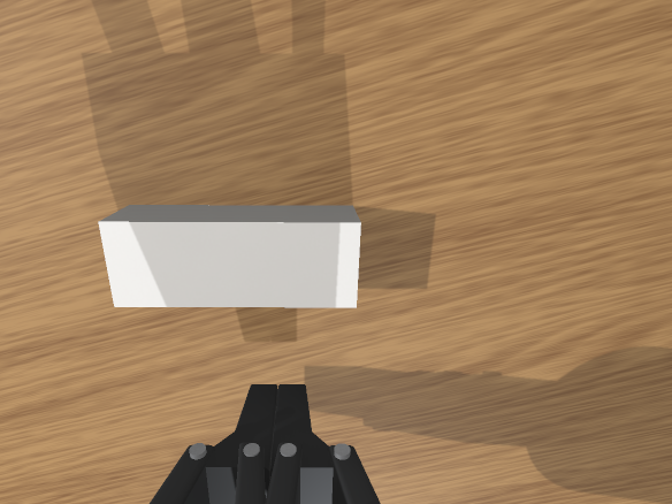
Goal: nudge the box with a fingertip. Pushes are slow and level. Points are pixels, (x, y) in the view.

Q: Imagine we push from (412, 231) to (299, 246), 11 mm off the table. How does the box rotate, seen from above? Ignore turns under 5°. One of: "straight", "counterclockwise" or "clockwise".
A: straight
